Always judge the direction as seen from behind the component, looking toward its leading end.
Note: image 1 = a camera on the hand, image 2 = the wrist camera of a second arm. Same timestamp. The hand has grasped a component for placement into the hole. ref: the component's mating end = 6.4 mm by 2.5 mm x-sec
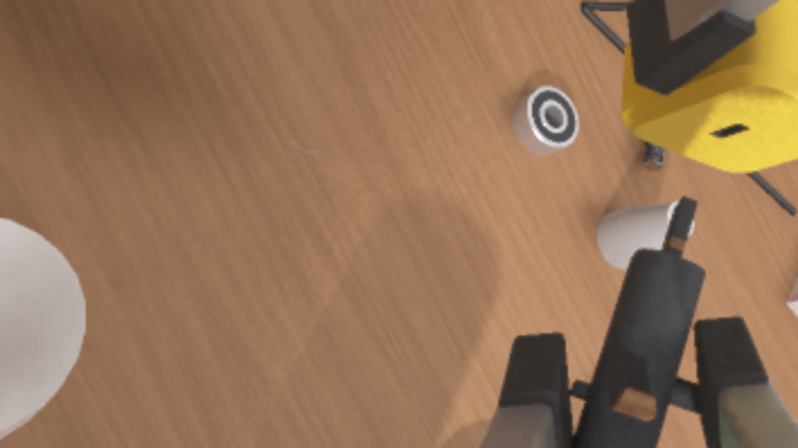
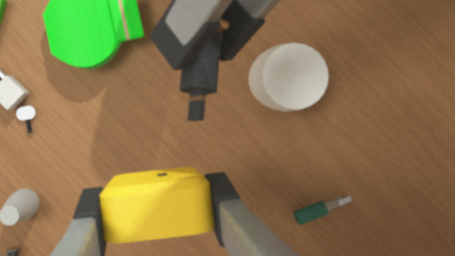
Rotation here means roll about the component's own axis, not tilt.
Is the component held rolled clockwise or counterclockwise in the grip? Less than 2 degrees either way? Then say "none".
clockwise
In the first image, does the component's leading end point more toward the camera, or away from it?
away
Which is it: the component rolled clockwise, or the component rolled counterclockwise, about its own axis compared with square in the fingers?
clockwise
